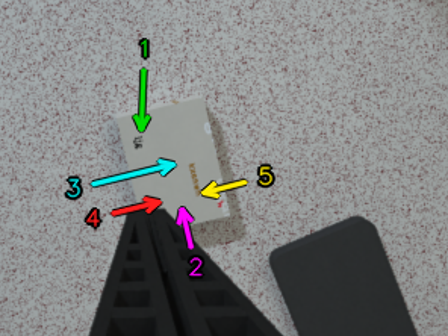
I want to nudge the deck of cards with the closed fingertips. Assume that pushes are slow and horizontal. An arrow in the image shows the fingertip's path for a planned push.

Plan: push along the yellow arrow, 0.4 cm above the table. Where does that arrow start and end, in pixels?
From (244, 182) to (203, 192)

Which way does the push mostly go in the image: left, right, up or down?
left

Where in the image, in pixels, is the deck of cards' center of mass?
(171, 164)

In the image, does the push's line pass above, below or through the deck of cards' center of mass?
Below it

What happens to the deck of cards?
It slides, and turns clockwise by about 15° (seen from above).
